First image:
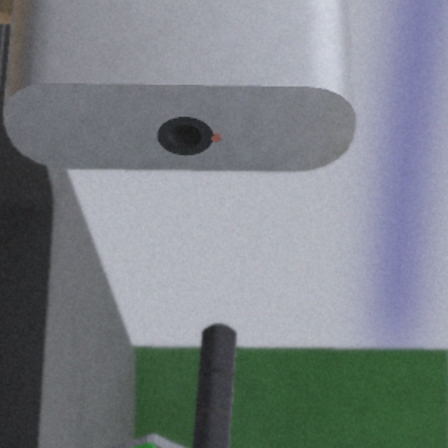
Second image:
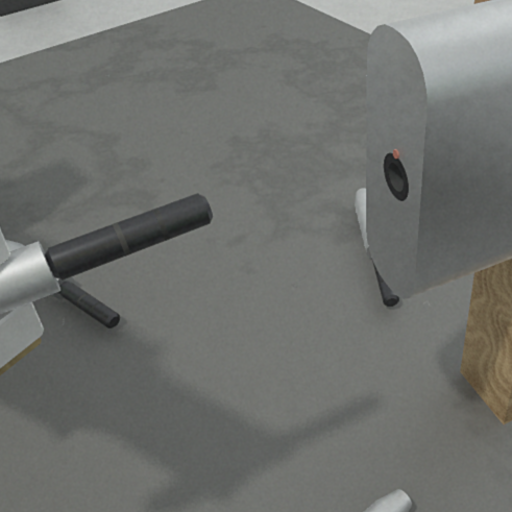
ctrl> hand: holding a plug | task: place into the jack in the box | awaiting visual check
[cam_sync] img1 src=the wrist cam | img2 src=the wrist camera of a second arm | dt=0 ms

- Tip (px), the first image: (219, 328)
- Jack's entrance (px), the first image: (185, 136)
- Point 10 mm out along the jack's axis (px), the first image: (184, 180)
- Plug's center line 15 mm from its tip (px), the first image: (213, 406)
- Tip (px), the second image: (208, 206)
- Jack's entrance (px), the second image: (395, 177)
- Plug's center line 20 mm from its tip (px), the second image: (105, 245)
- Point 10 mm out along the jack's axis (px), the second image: (355, 189)
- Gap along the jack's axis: 42 mm
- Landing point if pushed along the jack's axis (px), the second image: (396, 150)
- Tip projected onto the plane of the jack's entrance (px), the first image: (219, 136)
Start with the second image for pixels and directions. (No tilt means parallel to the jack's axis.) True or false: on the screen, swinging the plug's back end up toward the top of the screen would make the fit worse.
False
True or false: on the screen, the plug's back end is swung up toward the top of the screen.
False
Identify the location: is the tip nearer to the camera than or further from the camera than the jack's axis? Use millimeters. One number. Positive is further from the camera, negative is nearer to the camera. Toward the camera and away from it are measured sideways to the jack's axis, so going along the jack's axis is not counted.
-4
